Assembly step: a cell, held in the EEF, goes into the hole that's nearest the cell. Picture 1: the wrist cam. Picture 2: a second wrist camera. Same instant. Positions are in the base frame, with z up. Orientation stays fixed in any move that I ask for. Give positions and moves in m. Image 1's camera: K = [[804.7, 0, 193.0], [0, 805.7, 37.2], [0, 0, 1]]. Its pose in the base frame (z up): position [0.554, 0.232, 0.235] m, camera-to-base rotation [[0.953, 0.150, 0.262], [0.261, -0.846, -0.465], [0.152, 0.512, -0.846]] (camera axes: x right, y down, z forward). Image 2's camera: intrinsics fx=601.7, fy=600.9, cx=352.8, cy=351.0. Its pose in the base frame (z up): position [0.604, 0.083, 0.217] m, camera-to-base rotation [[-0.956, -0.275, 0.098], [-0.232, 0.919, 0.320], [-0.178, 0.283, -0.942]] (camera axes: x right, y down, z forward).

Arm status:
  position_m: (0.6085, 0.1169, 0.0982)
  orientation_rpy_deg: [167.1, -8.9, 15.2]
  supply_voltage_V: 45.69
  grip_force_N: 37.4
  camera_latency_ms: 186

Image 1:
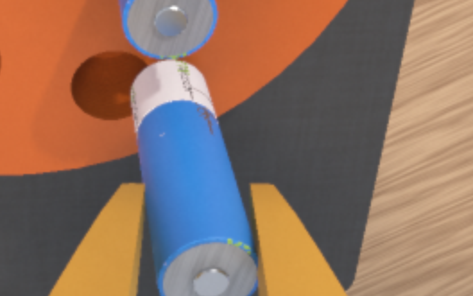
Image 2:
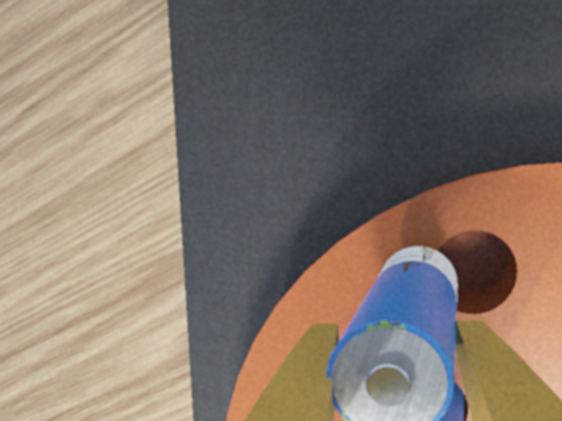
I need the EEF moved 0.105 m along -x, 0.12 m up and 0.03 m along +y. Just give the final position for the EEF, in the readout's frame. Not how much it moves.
(0.5035, 0.1469, 0.2182)
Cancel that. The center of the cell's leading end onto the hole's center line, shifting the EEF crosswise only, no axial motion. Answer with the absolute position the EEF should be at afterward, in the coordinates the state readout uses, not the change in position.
(0.5947, 0.1112, 0.0982)
